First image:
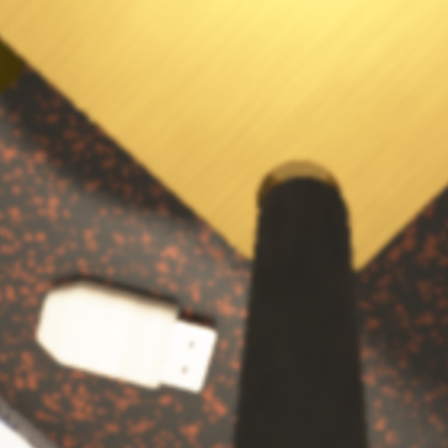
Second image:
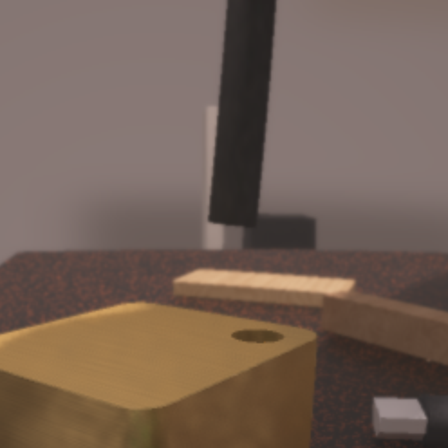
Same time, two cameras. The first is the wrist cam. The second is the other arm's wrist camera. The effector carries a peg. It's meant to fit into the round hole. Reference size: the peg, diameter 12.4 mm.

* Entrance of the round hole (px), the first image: (299, 201)
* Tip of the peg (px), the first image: (303, 219)
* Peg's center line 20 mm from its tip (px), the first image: (302, 290)
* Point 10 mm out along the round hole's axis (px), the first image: (298, 222)
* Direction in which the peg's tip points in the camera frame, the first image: [0.05, -0.34, 0.94]
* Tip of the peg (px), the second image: (232, 224)
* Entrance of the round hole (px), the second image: (257, 335)
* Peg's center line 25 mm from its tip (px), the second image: (241, 125)
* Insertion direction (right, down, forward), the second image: [0.00, 0.97, 0.25]
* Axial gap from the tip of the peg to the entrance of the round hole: 28.8 mm
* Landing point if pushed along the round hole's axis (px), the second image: (230, 335)
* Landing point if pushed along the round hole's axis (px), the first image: (305, 158)
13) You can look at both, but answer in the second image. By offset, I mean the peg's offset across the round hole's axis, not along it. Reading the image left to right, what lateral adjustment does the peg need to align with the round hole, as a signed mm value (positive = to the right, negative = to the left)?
+7.1 mm
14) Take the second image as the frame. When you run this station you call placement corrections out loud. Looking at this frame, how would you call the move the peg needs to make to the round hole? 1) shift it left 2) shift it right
2
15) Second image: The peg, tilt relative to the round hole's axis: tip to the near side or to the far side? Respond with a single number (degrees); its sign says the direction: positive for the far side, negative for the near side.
-1
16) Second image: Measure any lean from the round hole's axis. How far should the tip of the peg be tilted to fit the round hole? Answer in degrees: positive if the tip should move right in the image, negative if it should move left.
+5°
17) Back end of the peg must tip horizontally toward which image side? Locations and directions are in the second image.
Left
